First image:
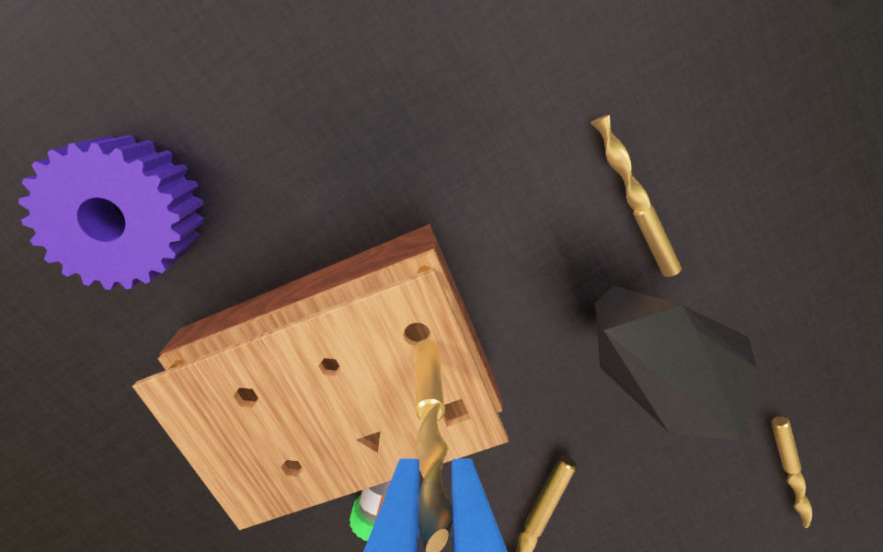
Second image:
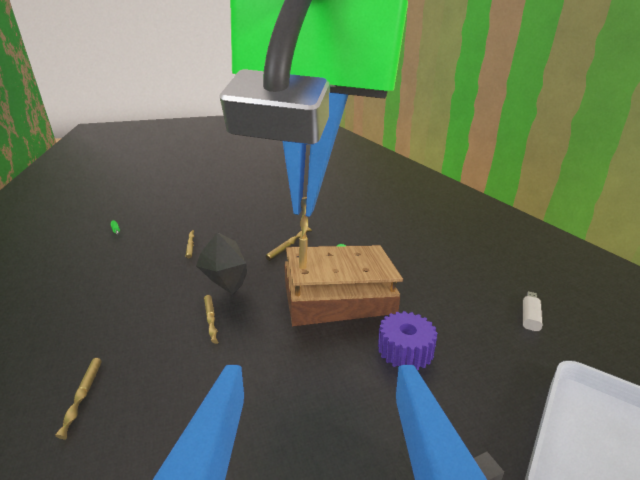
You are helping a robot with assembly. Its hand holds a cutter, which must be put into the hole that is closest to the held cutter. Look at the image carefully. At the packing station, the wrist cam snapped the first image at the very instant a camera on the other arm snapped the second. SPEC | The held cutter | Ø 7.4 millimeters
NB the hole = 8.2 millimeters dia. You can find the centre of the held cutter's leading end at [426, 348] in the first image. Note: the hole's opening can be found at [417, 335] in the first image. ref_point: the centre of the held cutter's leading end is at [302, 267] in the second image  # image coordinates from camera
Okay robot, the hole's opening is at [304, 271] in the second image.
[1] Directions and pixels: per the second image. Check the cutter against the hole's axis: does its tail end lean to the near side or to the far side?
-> Far side
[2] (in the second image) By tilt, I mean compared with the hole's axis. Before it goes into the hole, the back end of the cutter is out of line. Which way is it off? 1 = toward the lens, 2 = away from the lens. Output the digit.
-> 2
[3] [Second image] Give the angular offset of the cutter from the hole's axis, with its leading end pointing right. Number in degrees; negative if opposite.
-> 1
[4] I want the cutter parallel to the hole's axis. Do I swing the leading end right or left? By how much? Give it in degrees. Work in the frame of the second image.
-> Left, 1°
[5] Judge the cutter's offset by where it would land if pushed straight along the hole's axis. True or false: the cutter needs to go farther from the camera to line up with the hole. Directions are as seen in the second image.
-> False
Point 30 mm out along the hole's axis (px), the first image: [414, 391]
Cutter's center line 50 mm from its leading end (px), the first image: [433, 467]
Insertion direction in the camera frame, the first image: [-0.01, -0.38, 0.92]
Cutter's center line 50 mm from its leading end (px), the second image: [304, 218]
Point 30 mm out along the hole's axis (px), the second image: [306, 243]
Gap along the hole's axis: 1.4 mm
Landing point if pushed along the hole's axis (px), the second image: [302, 269]
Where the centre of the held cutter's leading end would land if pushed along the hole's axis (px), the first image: [426, 346]
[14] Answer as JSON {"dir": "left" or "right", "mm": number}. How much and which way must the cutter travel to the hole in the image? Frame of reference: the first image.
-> {"dir": "left", "mm": 3.1}
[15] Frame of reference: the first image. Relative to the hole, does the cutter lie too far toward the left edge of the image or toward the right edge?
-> It lies too far toward the right edge.
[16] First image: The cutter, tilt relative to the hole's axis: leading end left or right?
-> Left
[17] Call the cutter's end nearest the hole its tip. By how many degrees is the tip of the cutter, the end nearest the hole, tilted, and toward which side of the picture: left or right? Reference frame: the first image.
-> 2° to the left
